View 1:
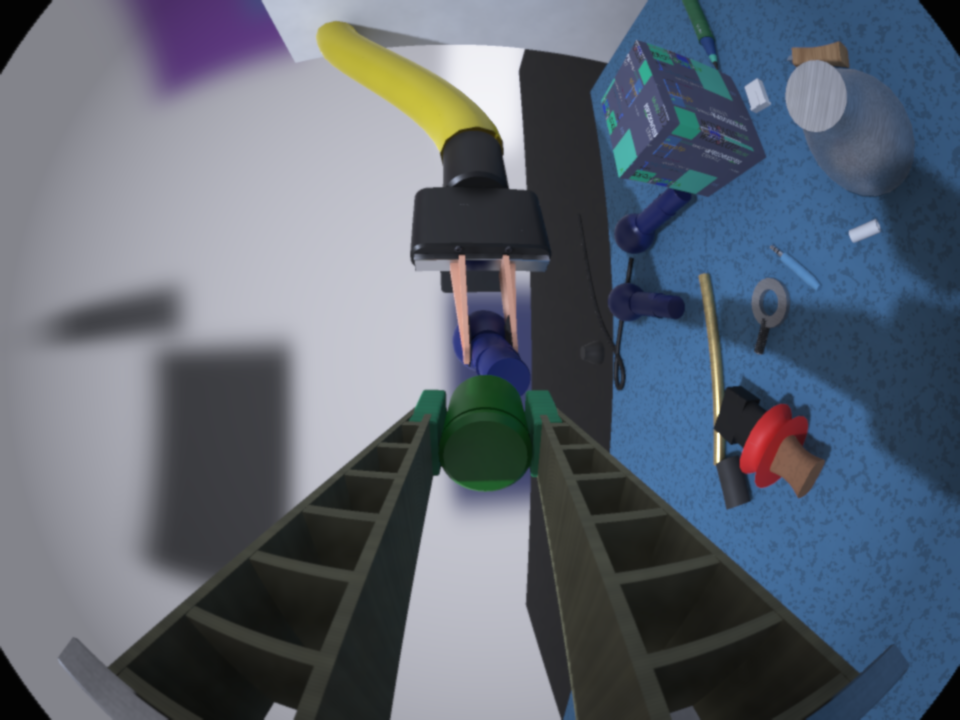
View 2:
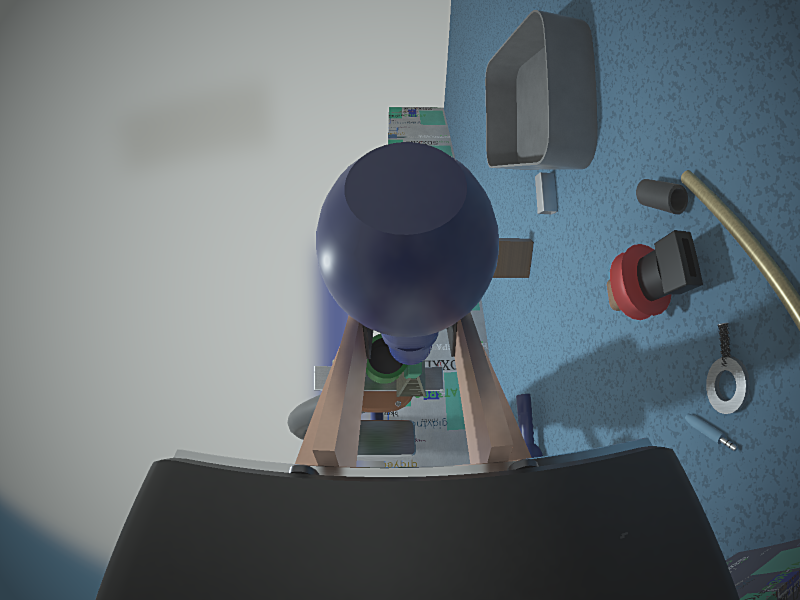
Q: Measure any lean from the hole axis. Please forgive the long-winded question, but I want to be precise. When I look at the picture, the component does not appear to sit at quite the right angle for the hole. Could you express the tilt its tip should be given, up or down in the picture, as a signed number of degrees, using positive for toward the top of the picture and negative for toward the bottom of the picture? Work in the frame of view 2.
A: +2.6°
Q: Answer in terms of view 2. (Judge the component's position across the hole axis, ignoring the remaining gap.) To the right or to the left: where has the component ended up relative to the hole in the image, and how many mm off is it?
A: To the right, 9.7 mm
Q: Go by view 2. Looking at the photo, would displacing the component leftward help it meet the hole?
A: Yes
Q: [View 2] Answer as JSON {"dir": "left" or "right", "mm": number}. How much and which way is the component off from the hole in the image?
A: {"dir": "right", "mm": 9.7}
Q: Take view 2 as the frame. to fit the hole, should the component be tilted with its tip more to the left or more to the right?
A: left
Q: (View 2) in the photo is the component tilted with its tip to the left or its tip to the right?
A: right
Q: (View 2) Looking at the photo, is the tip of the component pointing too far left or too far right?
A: It's pointing too far right.
